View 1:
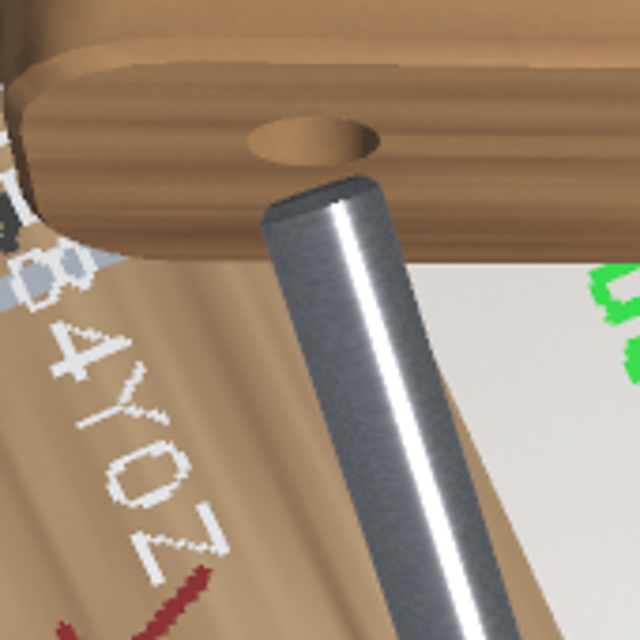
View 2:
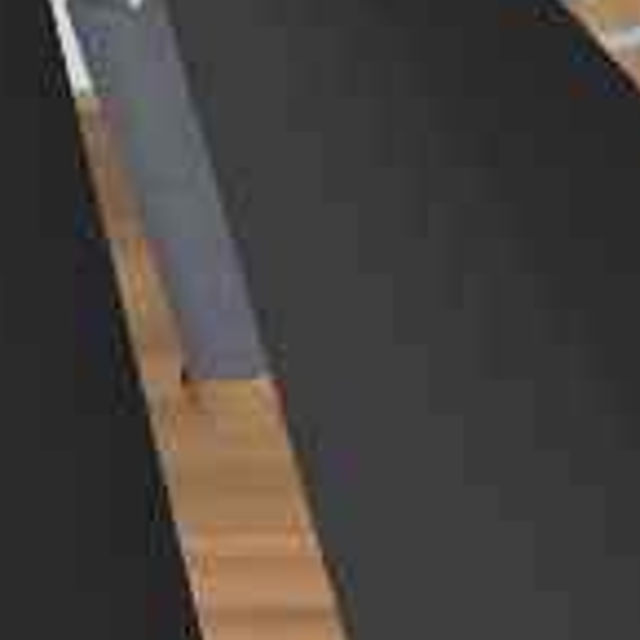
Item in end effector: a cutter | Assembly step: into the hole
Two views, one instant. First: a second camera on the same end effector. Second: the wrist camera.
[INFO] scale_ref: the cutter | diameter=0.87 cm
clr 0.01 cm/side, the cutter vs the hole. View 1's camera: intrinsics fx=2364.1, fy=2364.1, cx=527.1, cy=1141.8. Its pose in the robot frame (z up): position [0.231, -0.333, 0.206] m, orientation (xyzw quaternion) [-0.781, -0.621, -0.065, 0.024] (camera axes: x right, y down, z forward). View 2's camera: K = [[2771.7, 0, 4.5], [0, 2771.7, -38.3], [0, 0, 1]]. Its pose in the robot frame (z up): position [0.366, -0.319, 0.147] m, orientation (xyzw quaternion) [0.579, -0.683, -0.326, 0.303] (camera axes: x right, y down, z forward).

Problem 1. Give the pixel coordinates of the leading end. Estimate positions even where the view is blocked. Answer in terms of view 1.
(315, 190)
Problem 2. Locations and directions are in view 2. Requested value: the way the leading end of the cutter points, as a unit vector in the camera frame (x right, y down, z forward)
[0.28, 0.82, 0.50]
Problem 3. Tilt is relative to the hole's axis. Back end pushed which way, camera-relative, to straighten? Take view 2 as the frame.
Toward the camera.
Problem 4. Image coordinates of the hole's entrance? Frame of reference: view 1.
(313, 142)
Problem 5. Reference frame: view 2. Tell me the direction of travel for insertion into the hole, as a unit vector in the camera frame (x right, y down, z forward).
[-0.04, 0.61, 0.79]
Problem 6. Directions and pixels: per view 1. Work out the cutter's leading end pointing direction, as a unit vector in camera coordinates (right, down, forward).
[-0.29, -0.85, -0.44]
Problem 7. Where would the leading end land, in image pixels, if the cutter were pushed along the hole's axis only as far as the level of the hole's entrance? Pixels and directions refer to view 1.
(313, 147)
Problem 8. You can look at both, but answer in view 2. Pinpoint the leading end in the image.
(241, 351)
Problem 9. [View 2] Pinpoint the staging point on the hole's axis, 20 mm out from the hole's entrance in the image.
(268, 246)
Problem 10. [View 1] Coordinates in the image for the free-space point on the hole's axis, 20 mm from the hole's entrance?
(326, 442)
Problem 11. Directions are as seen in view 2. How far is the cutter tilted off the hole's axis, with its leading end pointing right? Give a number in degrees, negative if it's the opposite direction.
23.1
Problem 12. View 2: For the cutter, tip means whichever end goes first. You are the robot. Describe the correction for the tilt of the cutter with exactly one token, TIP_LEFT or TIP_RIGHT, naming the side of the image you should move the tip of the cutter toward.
TIP_LEFT
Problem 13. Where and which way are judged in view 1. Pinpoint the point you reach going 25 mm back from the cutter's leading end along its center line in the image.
(429, 544)
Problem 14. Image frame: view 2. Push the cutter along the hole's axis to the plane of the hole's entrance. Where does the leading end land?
(237, 369)
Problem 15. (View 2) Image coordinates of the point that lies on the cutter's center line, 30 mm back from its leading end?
(140, 39)
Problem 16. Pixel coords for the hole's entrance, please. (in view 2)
(239, 381)
